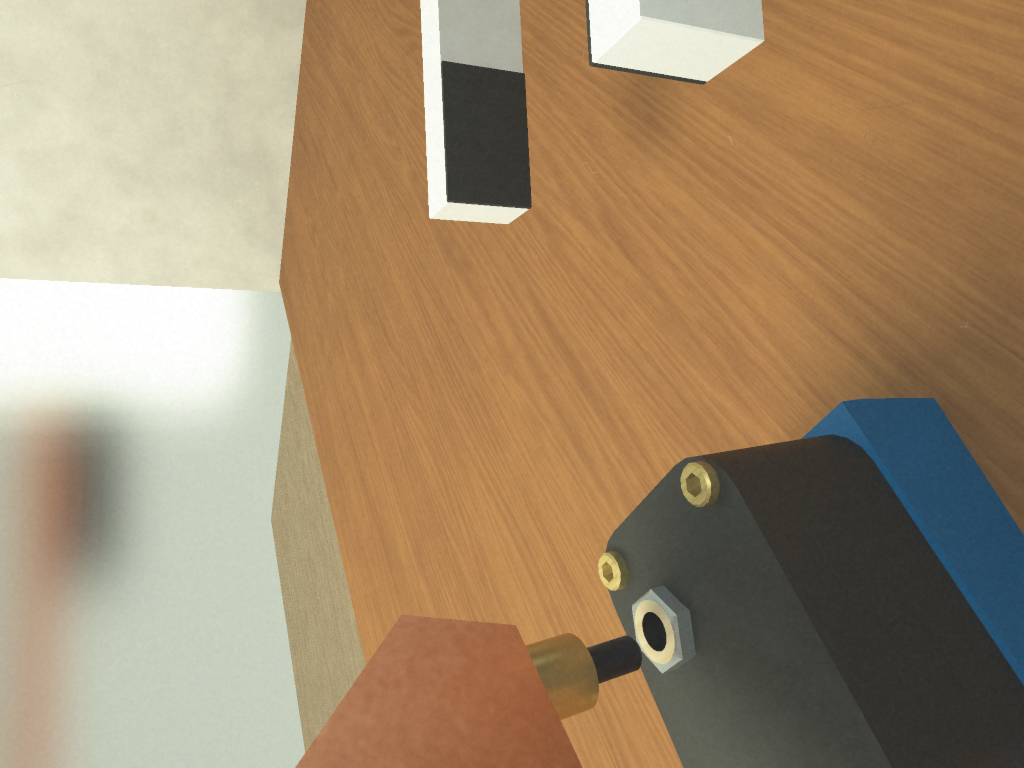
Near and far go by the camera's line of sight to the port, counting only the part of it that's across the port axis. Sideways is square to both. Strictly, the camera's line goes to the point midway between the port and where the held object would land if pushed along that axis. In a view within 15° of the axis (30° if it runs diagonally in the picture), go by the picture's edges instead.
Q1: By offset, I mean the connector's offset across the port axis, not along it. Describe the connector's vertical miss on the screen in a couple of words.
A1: Too far down
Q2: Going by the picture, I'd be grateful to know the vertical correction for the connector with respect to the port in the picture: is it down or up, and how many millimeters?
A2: Up, 2 mm
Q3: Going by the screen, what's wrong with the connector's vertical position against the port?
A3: It's low
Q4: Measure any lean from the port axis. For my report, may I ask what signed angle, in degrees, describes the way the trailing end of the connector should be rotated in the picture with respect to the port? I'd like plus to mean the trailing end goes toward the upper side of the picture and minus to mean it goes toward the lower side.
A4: +2°
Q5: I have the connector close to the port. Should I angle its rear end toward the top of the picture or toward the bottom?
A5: Top
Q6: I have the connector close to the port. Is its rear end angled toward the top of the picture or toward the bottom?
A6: Bottom
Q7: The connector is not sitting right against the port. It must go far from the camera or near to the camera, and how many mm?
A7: Near to the camera, by 2 mm.
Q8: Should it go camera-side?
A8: Yes.
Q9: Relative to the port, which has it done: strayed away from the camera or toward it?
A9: away
